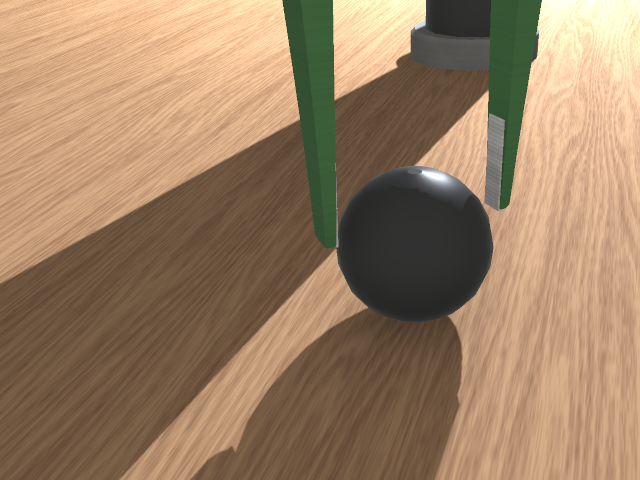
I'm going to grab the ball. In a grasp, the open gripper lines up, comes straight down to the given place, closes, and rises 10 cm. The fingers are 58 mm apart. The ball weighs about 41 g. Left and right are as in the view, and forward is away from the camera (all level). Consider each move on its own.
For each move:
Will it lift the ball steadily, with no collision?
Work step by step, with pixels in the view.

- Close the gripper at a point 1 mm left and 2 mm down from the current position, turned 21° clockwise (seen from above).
Open fingertips: (322, 234) and (499, 225)
Their height above the table: 30 mm
Way in: clear.
The fingers overlap it by 21 mm from their tips.
Width at the pads: 49 mm
Once gripped, the pads press on it about 10° from head-on.
Weight: about 41 g
Center of mass: (413, 244), 1 mm horizontally from the middle of where it's gripped
The pads can hold that.
Answer: Yes

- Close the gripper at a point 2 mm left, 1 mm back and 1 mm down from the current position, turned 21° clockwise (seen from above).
Open fingertips: (320, 232) and (499, 223)
Their height above the table: 31 mm
Way in: clear.
The fingers overlap it by 19 mm from their tips.
Width at the pads: 48 mm
Once gripped, the pads press on it about 10° from head-on.
Weight: about 41 g
Center of mass: (413, 244), 0 mm horizontally from the middle of where it's gripped
The pads can hold that.
Answer: Yes

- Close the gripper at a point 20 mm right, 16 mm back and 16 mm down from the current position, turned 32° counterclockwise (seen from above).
Open fingertips: (441, 332) and (520, 253)
Their height above the table: 16 mm
Way in: clear.
The fingers overlap it by 23 mm from their tips.
They meet a corner or a slope.
That's too steep for friction to hold.
Answer: No

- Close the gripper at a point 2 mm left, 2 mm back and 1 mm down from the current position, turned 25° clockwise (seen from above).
Open fingertips: (319, 230) and (500, 227)
Their height above the table: 31 mm
Way in: clear.
The fingers overlap it by 19 mm from their tips.
Width at the pads: 48 mm
Once gripped, the pads press on it about 10° from head-on.
Weight: about 41 g
Center of mass: (413, 244), 1 mm horizontally from the middle of where it's gripped
The pads can hold that.
Answer: Yes
